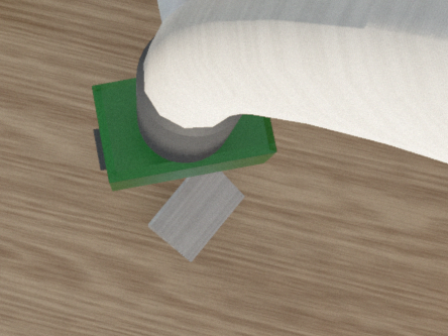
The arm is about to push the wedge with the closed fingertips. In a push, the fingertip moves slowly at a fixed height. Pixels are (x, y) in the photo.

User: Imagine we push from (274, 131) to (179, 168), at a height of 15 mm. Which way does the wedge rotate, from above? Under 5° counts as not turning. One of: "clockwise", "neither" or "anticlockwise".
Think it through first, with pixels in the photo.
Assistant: In the photo, it goes mostly left.
The center of mass is at (191, 205).
The push's line passes above the center of mass.
Pushing left, above the center of mass, turns it counterclockwise.
Answer: anticlockwise
